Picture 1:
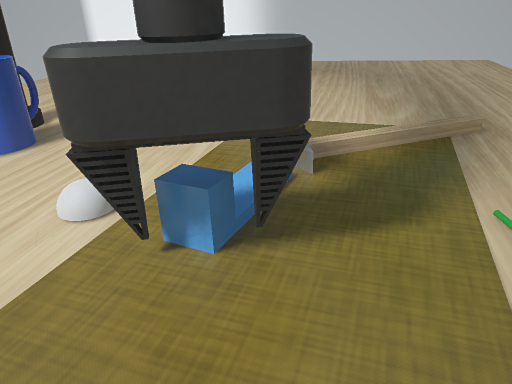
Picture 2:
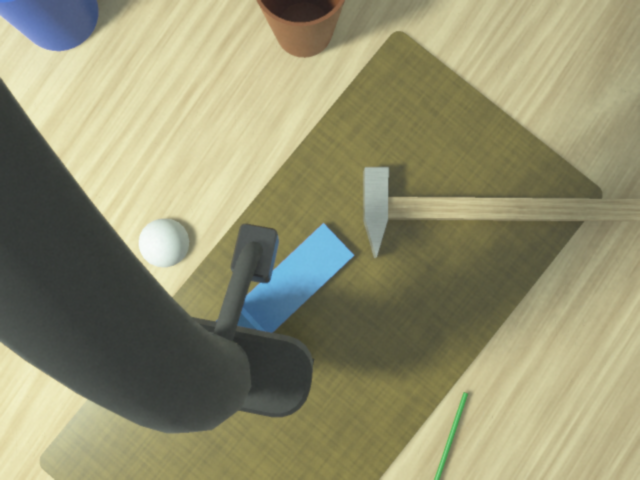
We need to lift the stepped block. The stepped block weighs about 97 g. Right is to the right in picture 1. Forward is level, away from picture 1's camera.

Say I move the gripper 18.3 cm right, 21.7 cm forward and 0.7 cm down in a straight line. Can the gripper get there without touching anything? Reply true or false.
false
